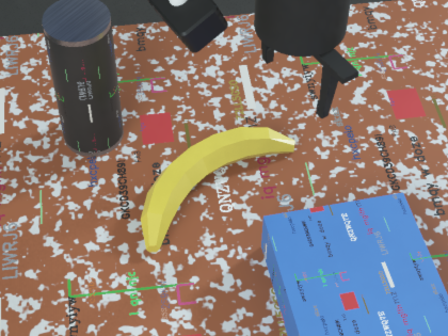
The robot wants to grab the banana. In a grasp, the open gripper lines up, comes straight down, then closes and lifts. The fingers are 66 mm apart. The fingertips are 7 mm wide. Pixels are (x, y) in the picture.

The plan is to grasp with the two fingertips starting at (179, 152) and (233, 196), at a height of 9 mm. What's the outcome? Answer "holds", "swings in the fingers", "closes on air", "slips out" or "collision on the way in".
holds
